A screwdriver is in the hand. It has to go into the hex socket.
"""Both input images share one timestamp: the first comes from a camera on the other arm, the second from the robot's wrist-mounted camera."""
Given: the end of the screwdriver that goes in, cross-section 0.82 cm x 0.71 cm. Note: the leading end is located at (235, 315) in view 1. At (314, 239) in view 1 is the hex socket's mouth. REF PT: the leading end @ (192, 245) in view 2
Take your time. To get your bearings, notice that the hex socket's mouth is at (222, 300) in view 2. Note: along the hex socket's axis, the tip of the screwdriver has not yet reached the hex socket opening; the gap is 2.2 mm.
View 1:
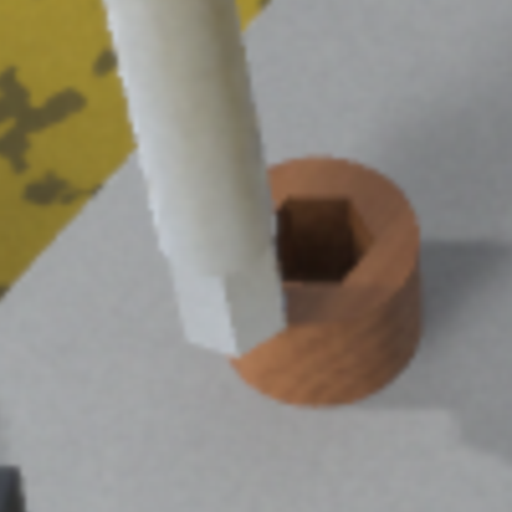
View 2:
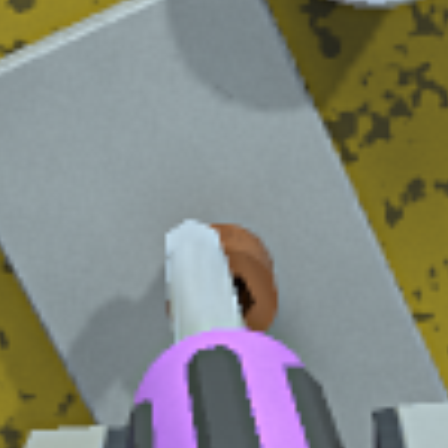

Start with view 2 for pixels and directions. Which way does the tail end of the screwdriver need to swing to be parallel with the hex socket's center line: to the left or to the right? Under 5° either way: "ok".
ok
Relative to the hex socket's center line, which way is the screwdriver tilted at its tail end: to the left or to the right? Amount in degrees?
Right, 3°
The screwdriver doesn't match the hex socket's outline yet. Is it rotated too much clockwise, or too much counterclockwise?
It's rotated too much clockwise.
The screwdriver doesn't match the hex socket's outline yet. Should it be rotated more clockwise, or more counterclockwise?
It should be rotated more counterclockwise.
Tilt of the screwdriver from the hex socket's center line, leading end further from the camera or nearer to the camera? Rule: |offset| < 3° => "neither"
neither
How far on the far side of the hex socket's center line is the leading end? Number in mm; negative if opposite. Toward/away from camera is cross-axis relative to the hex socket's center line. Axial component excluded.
-9.0
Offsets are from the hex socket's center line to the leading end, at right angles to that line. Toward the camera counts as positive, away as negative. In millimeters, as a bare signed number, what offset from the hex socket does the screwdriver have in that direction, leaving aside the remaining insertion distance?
9.0
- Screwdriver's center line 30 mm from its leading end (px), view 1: (178, 39)
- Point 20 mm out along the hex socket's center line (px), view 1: (299, 69)
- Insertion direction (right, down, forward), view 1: [-0.01, 0.65, 0.76]
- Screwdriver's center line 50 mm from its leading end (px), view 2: (220, 387)
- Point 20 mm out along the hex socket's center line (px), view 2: (226, 357)
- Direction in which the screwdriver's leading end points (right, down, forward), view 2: [-0.11, -0.28, 0.95]
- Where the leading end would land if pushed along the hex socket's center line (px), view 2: (192, 240)
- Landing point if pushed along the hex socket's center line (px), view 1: (237, 332)
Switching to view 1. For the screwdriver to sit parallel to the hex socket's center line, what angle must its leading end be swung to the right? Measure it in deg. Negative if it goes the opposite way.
-3
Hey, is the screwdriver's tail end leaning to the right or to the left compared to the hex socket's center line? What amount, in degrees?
Left, 3°
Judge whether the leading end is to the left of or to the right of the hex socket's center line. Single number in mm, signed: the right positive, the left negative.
-6.3
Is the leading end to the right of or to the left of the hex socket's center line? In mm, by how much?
Left, 6.3 mm
